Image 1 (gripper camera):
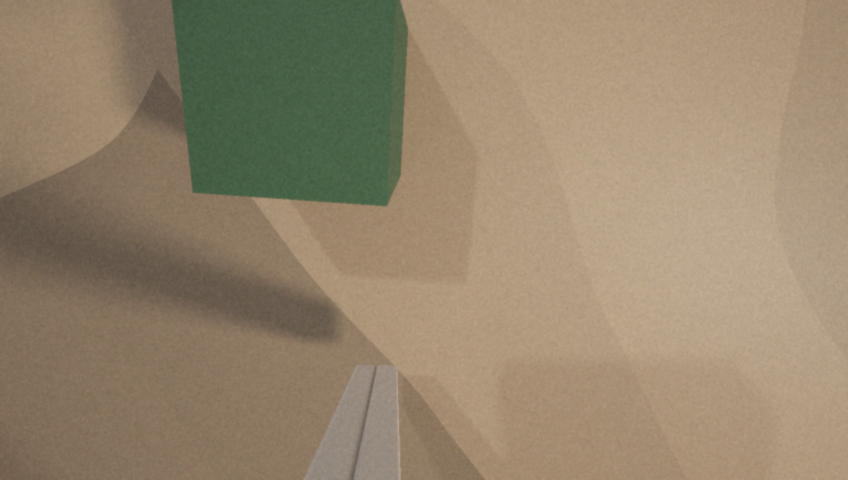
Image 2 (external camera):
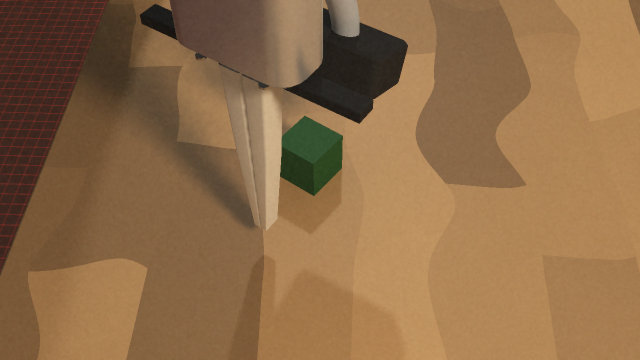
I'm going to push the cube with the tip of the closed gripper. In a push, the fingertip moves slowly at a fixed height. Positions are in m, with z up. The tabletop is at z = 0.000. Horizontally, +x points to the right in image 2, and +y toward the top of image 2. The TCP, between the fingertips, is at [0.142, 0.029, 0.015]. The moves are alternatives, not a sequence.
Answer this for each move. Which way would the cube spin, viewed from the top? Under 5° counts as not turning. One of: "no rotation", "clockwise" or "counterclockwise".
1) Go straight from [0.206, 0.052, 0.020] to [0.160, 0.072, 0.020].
clockwise
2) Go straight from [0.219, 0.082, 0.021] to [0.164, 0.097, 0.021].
counterclockwise
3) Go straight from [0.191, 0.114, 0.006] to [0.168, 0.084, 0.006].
no rotation
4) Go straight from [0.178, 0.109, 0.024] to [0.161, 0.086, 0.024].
counterclockwise
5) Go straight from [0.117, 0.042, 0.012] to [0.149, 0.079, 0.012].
clockwise
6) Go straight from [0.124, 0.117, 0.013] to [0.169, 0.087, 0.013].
clockwise
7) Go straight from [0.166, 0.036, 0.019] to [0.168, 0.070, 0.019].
counterclockwise
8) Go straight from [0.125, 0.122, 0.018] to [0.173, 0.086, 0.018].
clockwise
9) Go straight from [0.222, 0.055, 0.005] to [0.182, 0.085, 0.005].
counterclockwise
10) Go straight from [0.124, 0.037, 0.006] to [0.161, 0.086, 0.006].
clockwise
